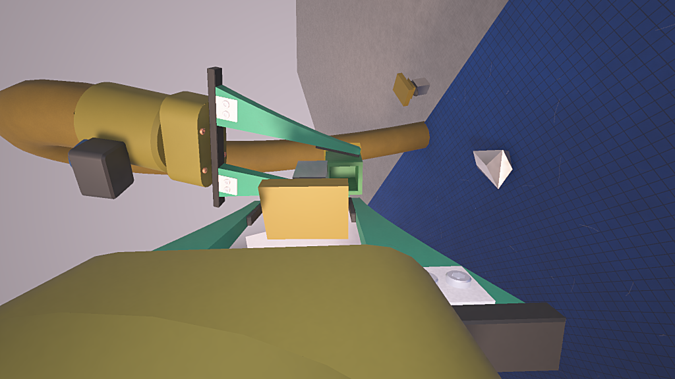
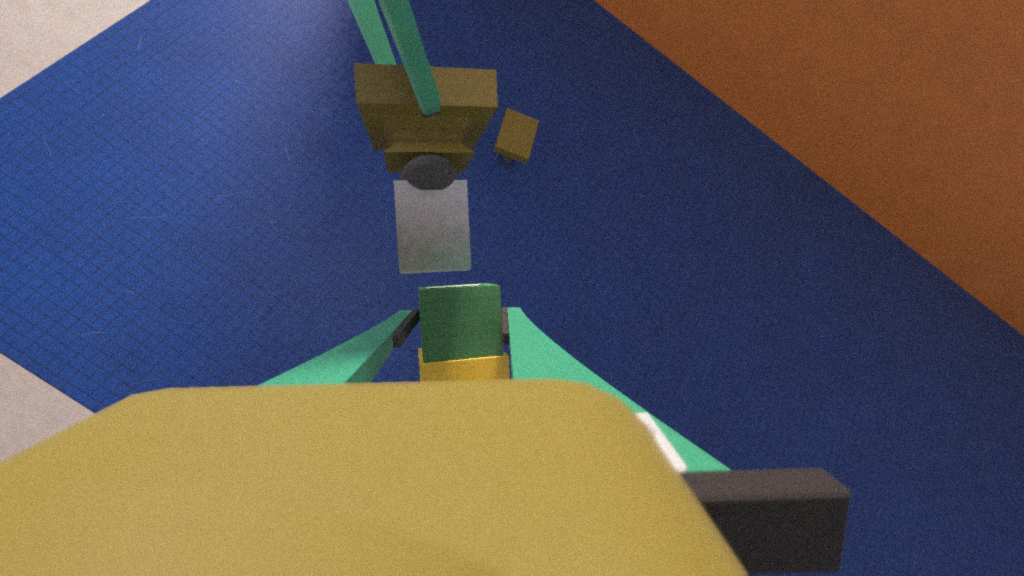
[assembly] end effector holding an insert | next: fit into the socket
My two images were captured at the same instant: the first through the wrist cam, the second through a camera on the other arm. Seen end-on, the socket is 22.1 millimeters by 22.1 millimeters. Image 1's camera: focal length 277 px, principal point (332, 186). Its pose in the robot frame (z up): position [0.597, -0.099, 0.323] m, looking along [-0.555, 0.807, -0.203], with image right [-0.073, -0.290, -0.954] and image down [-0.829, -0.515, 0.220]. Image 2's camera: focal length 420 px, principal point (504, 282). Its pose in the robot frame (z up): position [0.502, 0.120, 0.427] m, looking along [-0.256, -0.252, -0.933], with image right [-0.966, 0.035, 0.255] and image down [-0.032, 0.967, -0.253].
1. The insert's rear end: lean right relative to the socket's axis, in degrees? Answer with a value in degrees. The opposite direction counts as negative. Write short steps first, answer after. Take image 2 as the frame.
Leading end at (434, 270)
30 mm back along its center line: (429, 179)
If it were straight, that would be at (428, 179)
The difference has a component of 0.4 px right
At about 3.09 px/mm, that's 0.4 / 3.09 = 0.1 mm
Its rear end leans asin(0.1 / 30) = 0° that way
So: 0
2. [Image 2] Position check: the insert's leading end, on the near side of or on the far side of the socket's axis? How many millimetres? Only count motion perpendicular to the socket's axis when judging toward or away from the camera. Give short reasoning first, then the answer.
Image 2: leading end at (434, 270), socket at (456, 286)
Image 1: leading end at (313, 173), socket at (344, 179)
Let g be the gap along the axis, d the offset away from image 2's camera, and s the offset to the right in image 2
s ≈ -7.5 mm
In image 2 it looks 5.6 mm out along the axis: 1.0 g + 0.04 d = 5.6
In image 1 it looks -22.4 mm across the axis (right is positive): 0.99 d - 0.16 s = -22.4
Solving: g = 6.6 mm, d = -23.8 mm
So: near side, 23.8 mm
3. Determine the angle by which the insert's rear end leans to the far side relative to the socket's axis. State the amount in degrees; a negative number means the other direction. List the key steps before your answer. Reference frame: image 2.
If it were straight, the insert would be seen about 90° from end-on
It's seen about 88° from end-on
Its rear end leans 90 - 88 = 2° to the near side, so its leading end points to the far side
So: -2
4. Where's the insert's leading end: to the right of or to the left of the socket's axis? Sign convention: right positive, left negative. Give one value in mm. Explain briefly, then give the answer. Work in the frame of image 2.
Leading end at (434, 270), socket at (456, 286)
Gap along the axis ≈ 6.5 mm
Pushed straight in, it lands at (435, 290)
Its miss has a component of 20.9 px left
Scale that way ≈ 2.78 px/mm
Offset = 20.9 / 2.78 = 7.5 mm
So: -7.5
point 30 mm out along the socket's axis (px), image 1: (346, 198)
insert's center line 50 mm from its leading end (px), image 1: (306, 209)
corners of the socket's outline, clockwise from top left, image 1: (329, 167), (358, 166), (357, 190), (330, 191)
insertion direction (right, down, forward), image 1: [-0.01, -0.48, 0.88]
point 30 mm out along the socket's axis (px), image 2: (451, 209)
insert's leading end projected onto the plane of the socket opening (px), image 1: (314, 169)
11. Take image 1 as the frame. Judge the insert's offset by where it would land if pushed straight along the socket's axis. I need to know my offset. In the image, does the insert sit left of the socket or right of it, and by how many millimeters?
Left of it, 23.6 mm
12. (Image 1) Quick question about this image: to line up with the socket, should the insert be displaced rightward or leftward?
It should be displaced rightward.
